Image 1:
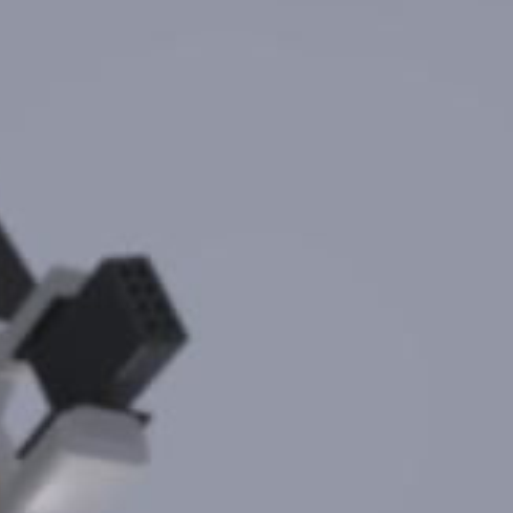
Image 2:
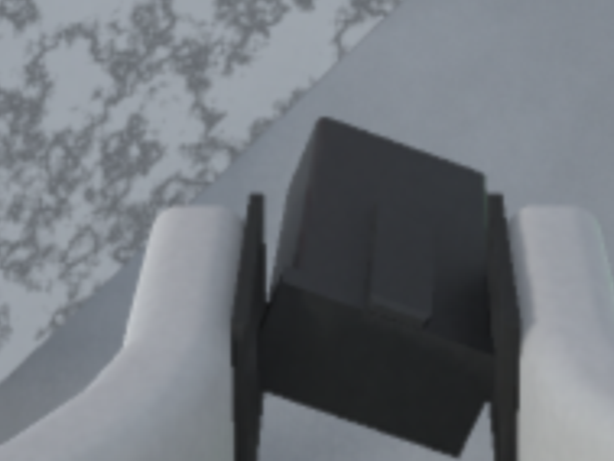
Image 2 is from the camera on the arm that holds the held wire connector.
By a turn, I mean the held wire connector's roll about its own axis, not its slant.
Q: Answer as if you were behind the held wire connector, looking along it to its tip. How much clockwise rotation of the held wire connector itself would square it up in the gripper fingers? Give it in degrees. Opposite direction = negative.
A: -21

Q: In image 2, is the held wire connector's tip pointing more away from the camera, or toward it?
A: Away

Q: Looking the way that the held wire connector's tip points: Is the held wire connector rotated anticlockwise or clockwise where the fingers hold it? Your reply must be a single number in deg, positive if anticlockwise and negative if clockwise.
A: -21
